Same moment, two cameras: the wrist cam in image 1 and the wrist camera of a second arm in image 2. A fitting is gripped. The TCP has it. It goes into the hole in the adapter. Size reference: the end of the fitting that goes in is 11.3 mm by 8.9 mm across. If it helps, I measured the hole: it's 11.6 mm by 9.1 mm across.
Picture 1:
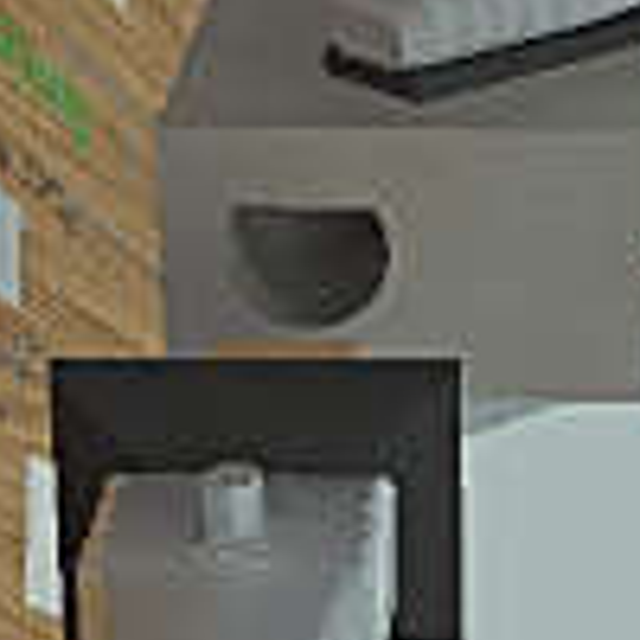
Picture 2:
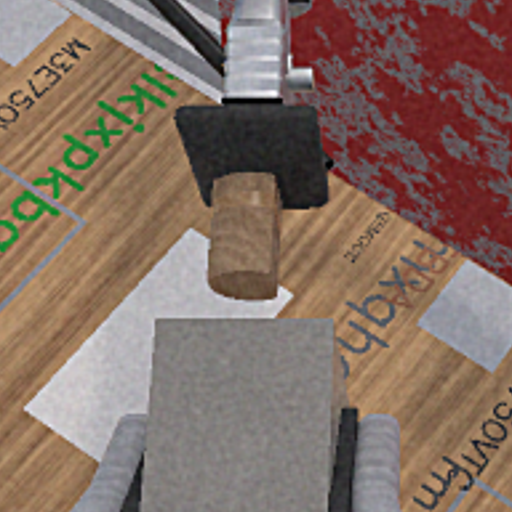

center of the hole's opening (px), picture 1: (305, 252)
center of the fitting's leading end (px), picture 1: (288, 383)
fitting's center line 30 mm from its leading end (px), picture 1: (240, 583)
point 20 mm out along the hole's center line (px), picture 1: (278, 360)
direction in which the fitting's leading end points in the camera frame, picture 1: [0.01, -0.36, 0.93]
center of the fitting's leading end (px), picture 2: (249, 286)
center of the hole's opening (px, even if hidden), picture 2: (276, 384)
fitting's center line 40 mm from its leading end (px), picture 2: (263, 29)
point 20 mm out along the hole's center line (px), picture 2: (282, 243)
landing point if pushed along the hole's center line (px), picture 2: (244, 384)
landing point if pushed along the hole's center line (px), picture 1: (306, 308)
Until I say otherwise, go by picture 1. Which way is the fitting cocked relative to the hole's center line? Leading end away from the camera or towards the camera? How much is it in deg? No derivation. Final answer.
0°
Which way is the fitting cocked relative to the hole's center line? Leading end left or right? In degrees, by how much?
0°
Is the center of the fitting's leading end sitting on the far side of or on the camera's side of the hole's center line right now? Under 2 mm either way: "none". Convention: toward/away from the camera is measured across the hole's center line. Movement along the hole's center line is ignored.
far side
